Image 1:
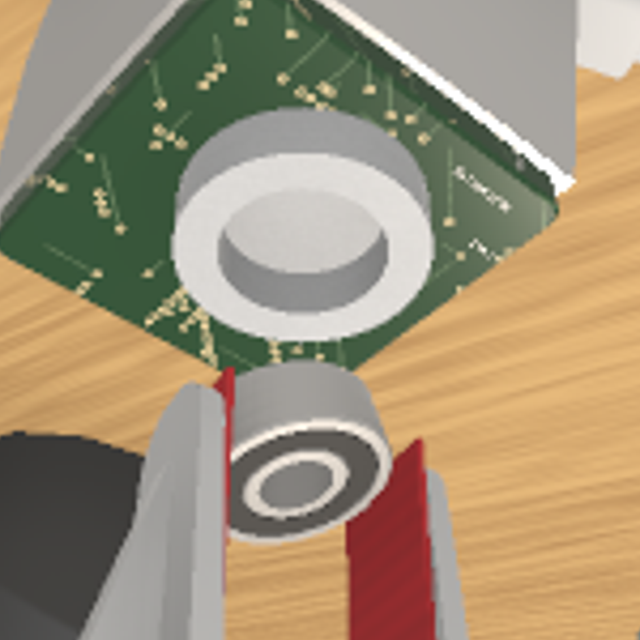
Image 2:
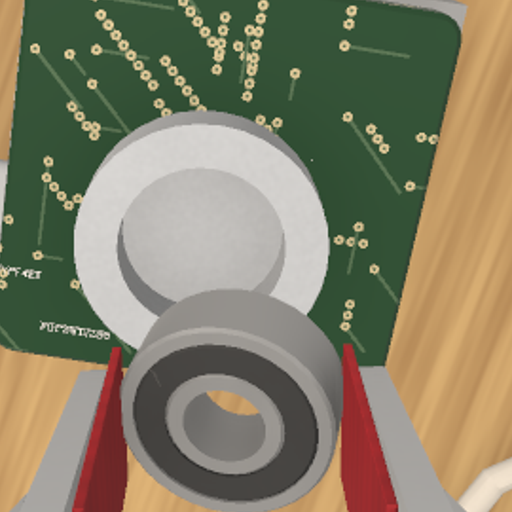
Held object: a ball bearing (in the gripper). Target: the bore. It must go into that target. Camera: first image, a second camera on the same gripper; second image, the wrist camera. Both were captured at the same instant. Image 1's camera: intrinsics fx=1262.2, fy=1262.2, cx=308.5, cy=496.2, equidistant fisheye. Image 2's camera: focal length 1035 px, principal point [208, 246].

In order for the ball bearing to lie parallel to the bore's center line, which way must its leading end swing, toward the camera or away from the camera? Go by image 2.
Away

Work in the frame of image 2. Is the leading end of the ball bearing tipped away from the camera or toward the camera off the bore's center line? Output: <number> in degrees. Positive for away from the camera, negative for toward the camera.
-8

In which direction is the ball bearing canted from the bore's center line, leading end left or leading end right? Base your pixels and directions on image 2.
Right

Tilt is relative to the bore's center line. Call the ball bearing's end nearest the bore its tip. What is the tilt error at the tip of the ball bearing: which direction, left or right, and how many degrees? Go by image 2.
Right, 12°

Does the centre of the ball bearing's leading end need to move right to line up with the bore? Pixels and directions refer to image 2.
No

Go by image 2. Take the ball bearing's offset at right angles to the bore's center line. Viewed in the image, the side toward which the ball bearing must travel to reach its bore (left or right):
Left

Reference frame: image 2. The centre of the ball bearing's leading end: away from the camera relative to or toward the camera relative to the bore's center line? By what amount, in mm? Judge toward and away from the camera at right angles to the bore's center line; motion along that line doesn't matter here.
Away, 2.5 mm

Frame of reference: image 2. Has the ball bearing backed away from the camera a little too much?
Yes

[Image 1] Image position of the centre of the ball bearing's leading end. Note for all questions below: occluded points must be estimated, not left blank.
[278, 428]

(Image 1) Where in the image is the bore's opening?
[302, 254]

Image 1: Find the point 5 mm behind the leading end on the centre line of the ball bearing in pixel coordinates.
[292, 471]

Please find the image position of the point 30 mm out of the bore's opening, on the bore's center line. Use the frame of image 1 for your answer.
[301, 476]

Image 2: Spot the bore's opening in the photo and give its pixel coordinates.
[201, 250]

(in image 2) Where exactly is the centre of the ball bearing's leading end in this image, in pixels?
[240, 381]

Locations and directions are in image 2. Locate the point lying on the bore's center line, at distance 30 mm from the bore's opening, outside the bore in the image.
[193, 365]

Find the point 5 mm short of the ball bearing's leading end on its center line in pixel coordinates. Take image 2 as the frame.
[228, 414]

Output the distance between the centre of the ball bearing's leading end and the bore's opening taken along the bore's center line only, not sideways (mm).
27.8 mm

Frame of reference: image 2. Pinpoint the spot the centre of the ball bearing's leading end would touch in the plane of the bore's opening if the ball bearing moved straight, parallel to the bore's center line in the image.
[237, 271]

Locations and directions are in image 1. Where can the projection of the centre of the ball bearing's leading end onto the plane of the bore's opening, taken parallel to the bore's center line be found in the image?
[282, 225]

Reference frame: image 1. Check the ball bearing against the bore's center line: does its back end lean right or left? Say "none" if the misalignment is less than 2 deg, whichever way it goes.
Right
